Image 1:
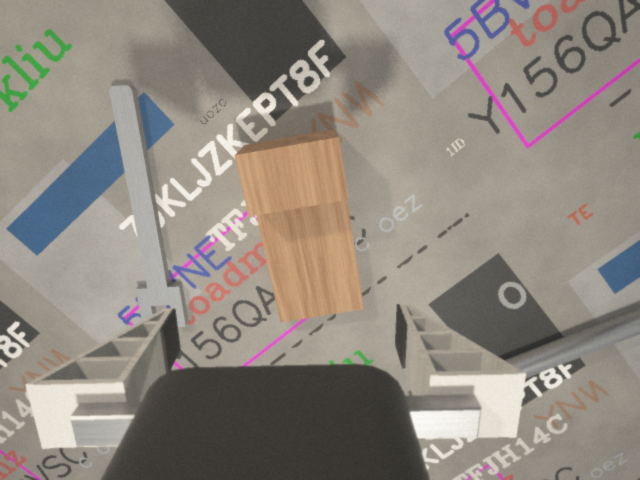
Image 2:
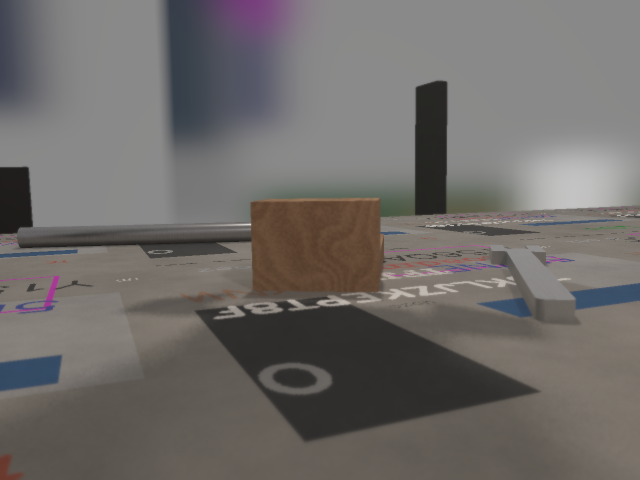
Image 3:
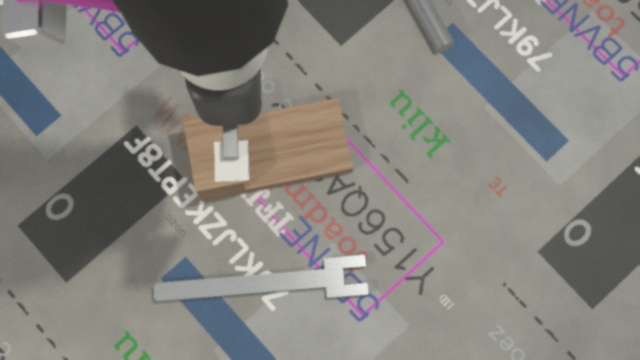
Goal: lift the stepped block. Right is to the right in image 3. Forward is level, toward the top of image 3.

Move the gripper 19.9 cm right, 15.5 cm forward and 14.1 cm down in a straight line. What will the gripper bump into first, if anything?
Nothing
